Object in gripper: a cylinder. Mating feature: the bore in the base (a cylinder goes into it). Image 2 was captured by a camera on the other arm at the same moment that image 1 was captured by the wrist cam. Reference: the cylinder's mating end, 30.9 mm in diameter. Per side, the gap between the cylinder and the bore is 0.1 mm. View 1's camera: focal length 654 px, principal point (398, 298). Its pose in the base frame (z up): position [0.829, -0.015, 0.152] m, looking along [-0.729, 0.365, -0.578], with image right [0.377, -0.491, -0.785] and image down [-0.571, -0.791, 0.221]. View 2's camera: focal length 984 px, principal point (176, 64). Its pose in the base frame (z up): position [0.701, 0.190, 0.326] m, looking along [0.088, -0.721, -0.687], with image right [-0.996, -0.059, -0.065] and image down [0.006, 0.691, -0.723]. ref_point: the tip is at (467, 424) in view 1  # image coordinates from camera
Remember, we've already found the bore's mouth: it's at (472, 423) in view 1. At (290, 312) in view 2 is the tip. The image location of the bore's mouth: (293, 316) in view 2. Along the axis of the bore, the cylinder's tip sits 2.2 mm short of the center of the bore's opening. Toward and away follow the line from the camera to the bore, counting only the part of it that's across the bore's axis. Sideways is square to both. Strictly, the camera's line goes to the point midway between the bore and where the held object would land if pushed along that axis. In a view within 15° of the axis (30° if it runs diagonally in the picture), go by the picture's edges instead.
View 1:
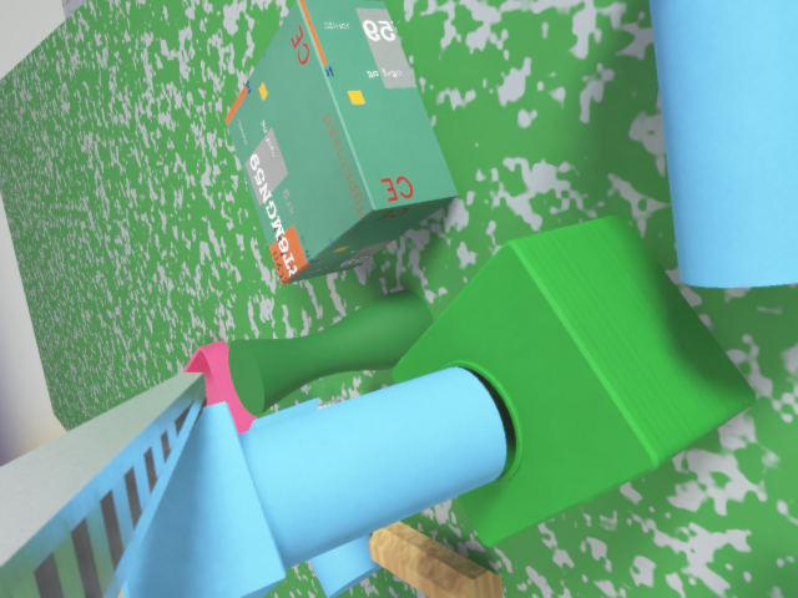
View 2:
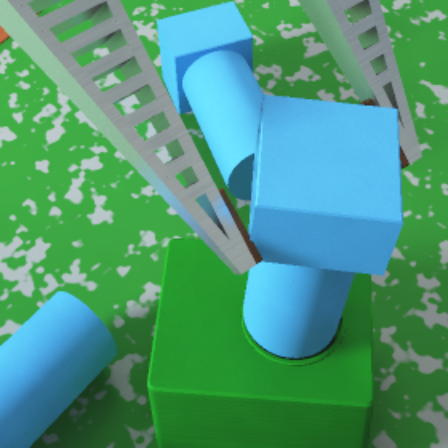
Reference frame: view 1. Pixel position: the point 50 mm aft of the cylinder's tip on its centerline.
(288, 490)
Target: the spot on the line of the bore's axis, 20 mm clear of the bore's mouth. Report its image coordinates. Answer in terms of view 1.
(413, 450)
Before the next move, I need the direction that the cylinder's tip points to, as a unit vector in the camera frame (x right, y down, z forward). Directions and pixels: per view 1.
[0.86, -0.21, 0.47]
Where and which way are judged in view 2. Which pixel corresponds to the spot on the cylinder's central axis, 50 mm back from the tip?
(310, 230)
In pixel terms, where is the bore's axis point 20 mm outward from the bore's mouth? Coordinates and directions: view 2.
(294, 281)
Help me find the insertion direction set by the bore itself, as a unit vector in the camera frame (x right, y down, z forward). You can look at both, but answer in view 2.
[0.06, 0.72, 0.69]
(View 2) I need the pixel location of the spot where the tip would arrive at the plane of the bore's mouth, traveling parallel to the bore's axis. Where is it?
(290, 316)
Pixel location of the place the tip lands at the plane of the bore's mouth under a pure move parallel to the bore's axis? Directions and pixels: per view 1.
(473, 421)
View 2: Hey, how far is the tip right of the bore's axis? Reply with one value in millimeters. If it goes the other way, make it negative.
-1.0
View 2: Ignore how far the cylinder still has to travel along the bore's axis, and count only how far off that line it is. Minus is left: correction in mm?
1.0 mm
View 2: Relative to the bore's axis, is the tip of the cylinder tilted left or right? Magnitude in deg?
Left, 6°
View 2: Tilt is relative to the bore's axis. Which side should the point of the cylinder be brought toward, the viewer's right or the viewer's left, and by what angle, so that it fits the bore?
The viewer's right, 6°
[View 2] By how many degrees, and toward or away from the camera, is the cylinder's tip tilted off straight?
5 degrees, away from the camera.
